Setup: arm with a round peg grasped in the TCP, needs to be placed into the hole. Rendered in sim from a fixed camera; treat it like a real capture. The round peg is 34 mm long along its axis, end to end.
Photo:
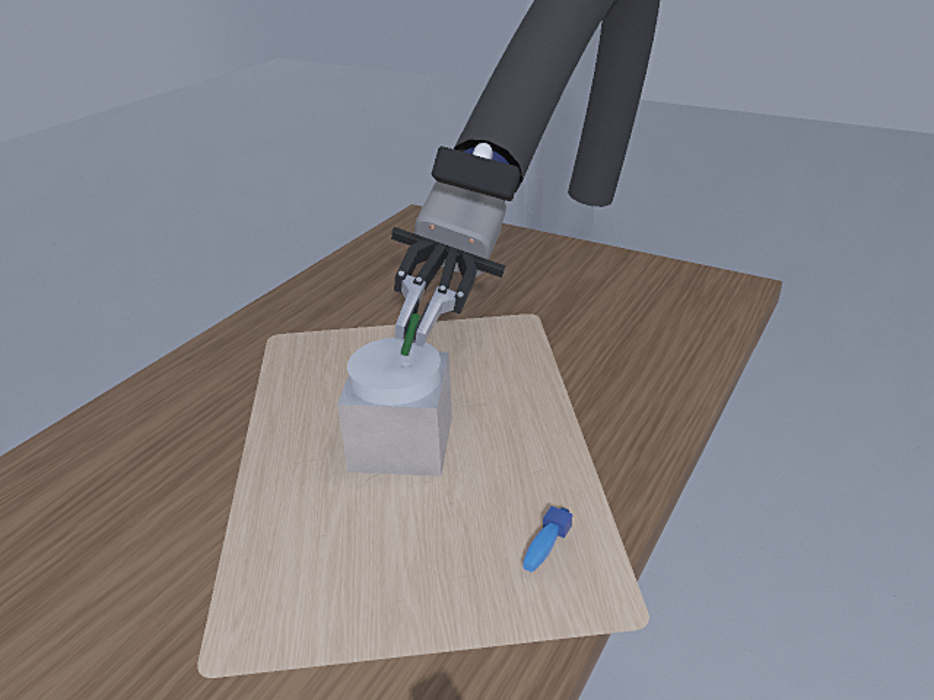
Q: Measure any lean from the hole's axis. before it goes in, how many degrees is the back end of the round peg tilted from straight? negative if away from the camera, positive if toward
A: -7.5°
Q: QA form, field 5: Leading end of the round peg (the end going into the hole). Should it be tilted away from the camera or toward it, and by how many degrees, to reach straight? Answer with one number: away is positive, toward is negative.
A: 7.5°
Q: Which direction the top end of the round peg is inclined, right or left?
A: It is inclined to the right.
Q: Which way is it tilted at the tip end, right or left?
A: left
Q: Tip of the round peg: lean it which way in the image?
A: Right
